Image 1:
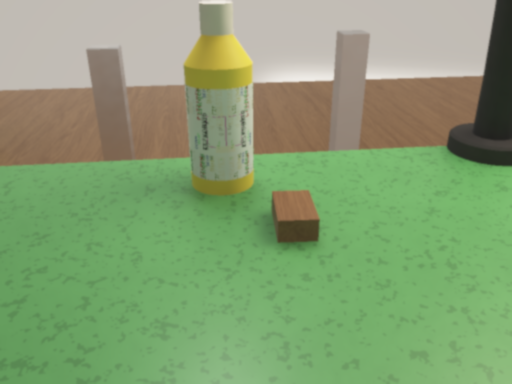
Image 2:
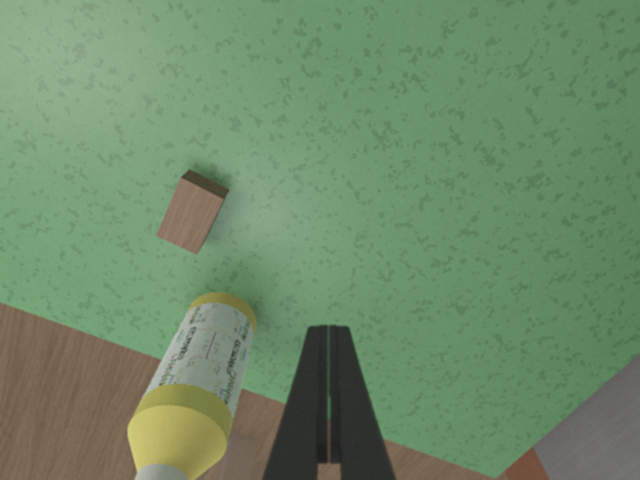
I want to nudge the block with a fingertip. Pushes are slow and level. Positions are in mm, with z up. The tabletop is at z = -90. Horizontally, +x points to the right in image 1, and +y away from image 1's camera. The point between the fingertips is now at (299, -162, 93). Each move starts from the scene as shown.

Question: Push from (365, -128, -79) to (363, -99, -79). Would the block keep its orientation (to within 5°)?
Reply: Yes.

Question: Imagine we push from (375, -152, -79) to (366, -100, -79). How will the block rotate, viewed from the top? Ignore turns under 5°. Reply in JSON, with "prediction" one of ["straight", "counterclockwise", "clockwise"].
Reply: {"prediction": "straight"}

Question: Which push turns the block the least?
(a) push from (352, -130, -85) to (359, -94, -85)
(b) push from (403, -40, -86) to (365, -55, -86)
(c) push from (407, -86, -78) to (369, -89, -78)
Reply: (a)

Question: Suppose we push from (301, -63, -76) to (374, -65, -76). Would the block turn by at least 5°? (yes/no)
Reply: yes

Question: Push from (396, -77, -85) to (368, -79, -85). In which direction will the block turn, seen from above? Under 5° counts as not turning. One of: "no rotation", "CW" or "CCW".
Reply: no rotation

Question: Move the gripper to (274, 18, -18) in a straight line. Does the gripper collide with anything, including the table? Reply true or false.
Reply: true

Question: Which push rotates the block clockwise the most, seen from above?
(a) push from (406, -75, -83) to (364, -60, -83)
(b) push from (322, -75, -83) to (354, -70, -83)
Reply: (b)
